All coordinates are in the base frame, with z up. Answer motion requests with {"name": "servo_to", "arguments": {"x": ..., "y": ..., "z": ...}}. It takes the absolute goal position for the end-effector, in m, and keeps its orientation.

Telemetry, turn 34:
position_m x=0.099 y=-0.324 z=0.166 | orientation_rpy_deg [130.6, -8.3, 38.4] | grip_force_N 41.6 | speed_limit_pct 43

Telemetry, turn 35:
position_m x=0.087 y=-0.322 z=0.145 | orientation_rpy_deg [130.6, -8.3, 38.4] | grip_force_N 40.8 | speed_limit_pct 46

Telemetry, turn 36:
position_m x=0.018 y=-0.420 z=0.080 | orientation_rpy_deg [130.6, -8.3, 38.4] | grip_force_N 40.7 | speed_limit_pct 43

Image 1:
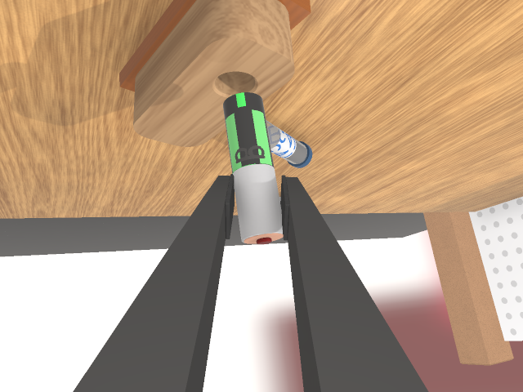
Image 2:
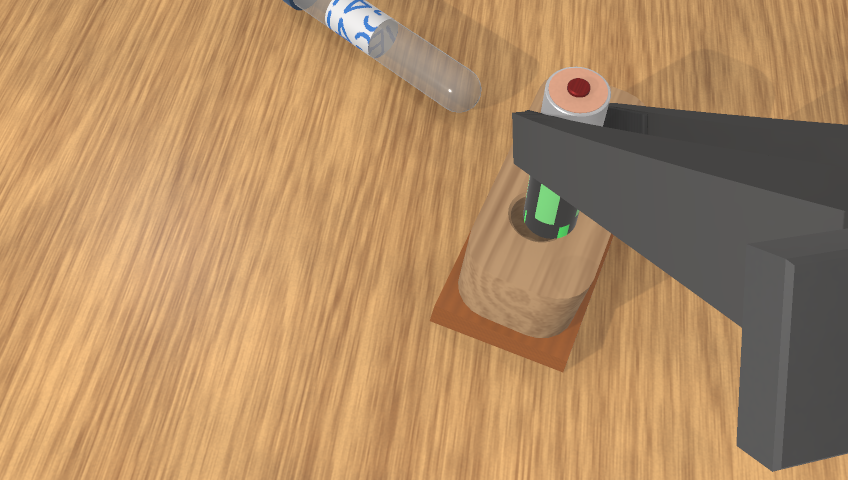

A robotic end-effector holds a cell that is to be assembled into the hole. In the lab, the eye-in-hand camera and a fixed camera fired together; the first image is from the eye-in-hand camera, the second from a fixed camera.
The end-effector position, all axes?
x=0.018 y=-0.420 z=0.080
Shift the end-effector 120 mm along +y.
{"name": "servo_to", "arguments": {"x": 0.018, "y": -0.300, "z": 0.080}}
